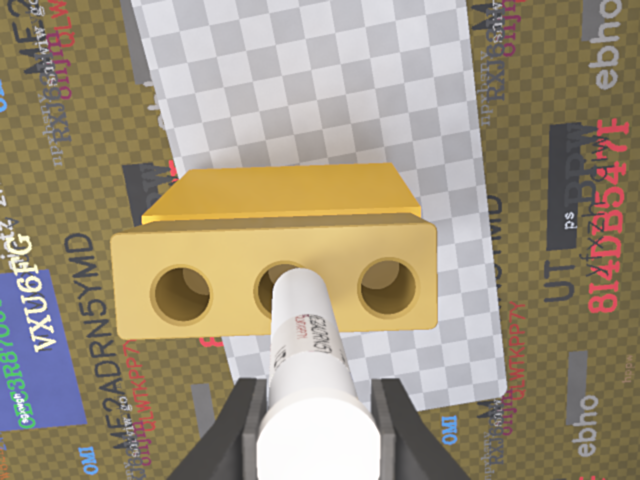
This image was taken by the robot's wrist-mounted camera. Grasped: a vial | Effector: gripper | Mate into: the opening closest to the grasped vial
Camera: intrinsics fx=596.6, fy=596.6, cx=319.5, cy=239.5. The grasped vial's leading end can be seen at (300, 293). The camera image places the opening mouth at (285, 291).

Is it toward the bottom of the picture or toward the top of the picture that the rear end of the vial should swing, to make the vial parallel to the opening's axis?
up

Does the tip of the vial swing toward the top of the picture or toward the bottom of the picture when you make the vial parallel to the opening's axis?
down

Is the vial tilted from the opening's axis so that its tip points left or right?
left

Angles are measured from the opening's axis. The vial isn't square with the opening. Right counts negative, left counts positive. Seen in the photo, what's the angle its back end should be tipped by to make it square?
4°

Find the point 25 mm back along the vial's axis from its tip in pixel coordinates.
(302, 312)

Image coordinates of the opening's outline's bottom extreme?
(285, 318)

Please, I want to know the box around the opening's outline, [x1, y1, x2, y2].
[257, 264, 312, 318]

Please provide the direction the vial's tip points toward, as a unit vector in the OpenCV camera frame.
[-0.07, -0.19, 0.98]

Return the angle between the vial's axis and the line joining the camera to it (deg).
16

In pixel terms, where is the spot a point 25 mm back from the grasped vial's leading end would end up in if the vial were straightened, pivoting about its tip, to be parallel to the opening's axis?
(298, 308)

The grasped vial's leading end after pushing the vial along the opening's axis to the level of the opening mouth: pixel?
(300, 289)

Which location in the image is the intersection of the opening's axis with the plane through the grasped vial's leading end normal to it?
(284, 296)
